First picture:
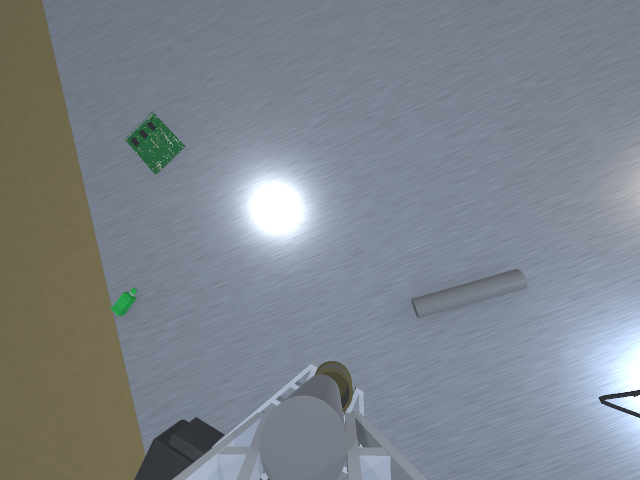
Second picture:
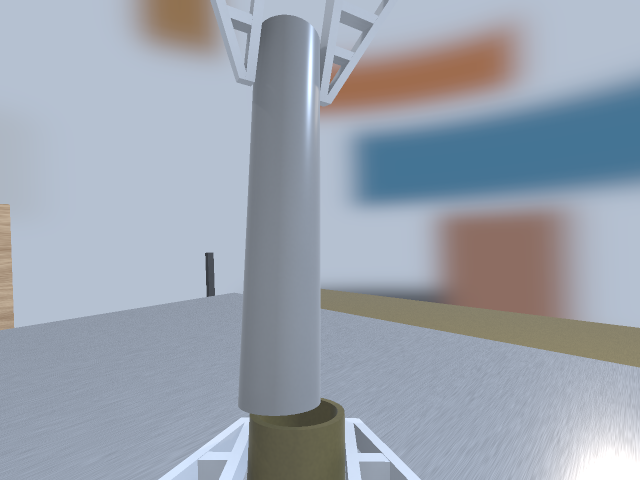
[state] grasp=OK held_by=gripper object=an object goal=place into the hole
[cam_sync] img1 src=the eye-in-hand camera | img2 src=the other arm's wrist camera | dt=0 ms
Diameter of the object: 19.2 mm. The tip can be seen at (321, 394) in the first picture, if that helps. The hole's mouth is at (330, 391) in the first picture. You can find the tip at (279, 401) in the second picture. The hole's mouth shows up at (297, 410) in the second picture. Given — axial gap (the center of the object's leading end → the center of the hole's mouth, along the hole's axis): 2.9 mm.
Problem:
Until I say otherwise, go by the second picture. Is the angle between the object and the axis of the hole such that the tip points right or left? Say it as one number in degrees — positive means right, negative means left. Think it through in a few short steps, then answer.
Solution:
Tip at (279, 401)
50 mm back along its center line: (284, 199)
If it were straight, that would be at (284, 197)
The difference has a component of 0.4 px left
At about 3.8 px/mm, that's 0.4 / 3.8 = 0.1 mm
Its back end leans asin(0.1 / 50) = 0° that way
Answer: 0

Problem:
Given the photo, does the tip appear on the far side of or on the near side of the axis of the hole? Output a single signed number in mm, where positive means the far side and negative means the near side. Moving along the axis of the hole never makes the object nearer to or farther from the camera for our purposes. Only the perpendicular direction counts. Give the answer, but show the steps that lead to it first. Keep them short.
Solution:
Tip at (279, 401), hole at (297, 410)
Gap along the axis ≈ 2.9 mm
Pushed straight in, it lands at (279, 415)
Its miss has a component of 4.1 px to the near side
Scale that way ≈ 1.53 px/mm
Offset = 4.1 / 1.53 = 2.7 mm
Answer: -2.7

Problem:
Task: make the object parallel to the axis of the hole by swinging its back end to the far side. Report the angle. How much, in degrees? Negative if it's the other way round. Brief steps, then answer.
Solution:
Tip at (279, 401)
50 mm back along its center line: (284, 199)
If it were straight, that would be at (284, 197)
The difference has a component of 1.6 px to the far side
At about 1.14 px/mm, that's 1.6 / 1.14 = 1.4 mm
Its back end leans asin(1.4 / 50) = 2° that way, so its tip points to the near side
Answer: -2

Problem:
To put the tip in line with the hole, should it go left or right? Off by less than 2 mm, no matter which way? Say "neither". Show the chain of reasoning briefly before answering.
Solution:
Tip at (279, 401), hole at (297, 410)
Gap along the axis ≈ 2.9 mm
Pushed straight in, it lands at (279, 415)
Its miss has a component of 18.0 px left
Scale that way ≈ 4.22 px/mm
Offset = 18.0 / 4.22 = 4.3 mm
Answer: right
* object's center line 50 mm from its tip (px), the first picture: (315, 409)
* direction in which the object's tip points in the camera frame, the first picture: [0.04, 0.35, 0.94]
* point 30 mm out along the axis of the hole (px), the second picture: (299, 285)
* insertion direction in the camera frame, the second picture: [0.00, 0.99, -0.17]
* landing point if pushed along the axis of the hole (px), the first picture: (321, 393)
